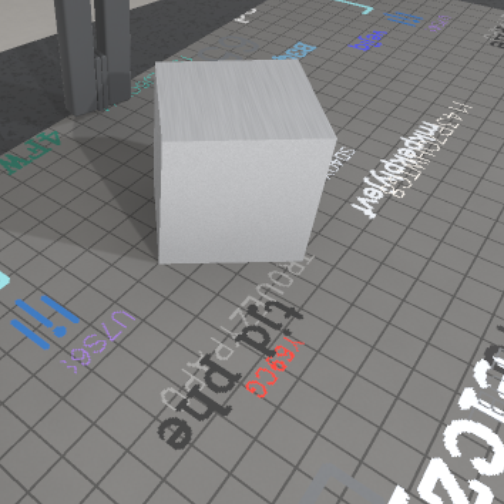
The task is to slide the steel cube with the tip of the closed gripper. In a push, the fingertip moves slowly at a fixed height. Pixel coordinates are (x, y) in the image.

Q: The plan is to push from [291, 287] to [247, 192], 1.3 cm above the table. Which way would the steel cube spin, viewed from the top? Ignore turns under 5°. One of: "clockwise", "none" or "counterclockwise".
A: counterclockwise
